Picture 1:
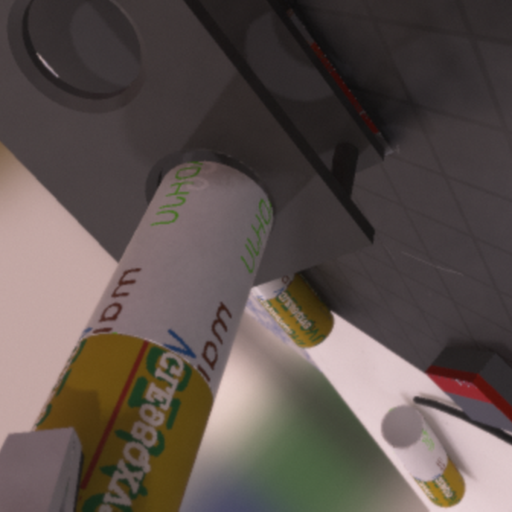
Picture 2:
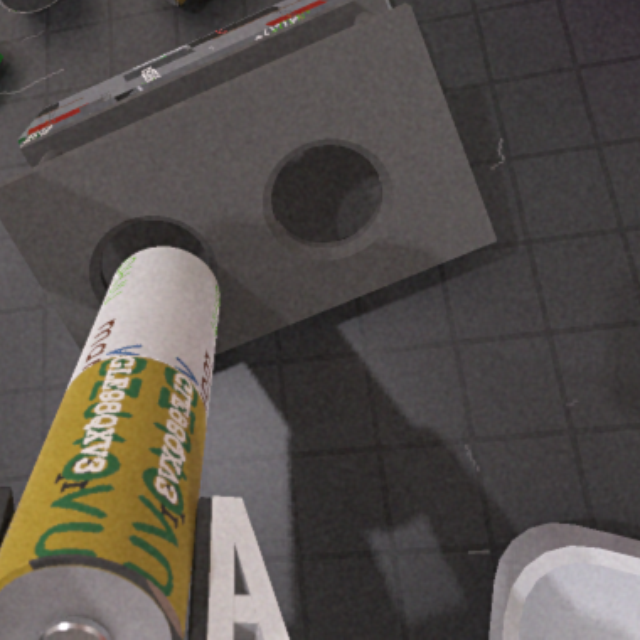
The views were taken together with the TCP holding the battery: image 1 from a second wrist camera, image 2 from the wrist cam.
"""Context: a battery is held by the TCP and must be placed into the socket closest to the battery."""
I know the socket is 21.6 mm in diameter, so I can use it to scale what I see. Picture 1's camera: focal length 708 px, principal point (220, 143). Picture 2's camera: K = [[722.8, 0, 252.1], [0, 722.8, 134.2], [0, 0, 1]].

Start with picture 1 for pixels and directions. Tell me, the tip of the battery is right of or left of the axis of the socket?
right
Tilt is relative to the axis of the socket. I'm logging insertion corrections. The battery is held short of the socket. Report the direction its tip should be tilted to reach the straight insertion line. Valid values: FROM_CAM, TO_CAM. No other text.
FROM_CAM
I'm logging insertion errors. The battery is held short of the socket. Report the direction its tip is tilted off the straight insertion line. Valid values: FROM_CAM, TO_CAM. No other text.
TO_CAM
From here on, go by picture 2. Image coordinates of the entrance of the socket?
(154, 274)
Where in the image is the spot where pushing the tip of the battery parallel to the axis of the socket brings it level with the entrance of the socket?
(166, 286)
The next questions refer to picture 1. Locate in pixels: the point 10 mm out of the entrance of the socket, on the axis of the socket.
(194, 240)
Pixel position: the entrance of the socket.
(209, 204)
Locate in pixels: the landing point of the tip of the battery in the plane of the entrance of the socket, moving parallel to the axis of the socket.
(220, 193)
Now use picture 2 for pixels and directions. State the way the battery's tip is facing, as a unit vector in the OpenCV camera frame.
[0.01, -0.27, 0.96]
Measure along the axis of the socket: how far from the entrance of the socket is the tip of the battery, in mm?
3.4 mm
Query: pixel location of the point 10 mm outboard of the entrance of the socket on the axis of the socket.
(149, 301)
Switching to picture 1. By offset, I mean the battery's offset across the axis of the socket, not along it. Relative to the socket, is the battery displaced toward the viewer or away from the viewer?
Toward the viewer
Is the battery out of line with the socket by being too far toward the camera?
Yes
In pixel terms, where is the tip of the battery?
(215, 205)
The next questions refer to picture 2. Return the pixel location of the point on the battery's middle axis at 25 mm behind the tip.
(145, 373)
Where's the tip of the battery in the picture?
(165, 296)
